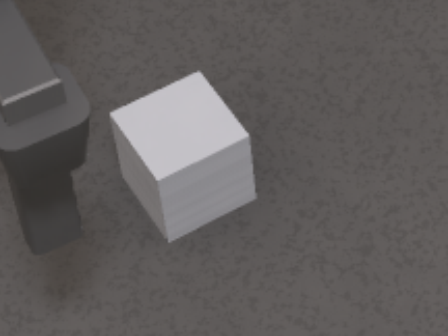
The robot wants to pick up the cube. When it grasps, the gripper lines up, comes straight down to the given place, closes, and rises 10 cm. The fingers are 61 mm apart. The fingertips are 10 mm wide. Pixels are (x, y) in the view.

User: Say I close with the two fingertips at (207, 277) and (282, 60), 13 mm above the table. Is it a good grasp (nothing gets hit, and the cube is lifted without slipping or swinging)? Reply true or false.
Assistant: false
